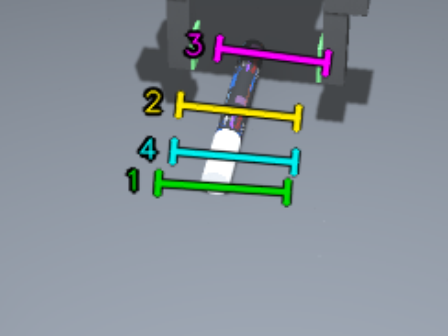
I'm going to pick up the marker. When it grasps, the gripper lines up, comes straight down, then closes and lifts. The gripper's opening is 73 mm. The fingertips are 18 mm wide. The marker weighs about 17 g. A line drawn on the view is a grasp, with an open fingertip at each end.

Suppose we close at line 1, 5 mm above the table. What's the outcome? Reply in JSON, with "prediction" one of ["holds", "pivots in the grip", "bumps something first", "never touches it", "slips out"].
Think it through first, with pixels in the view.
Open fingertips: [158, 183] and [287, 192]
Way in: clear.
The fingers overlap it by 11 mm from their tips.
Width at the pads: 15 mm
Once gripped, the pads press on it head-on.
Weight: about 17 g
Center of mass: [235, 111], 66 mm horizontally from the middle of where it's gripped
The pads can hold that.
Answer: {"prediction": "holds"}
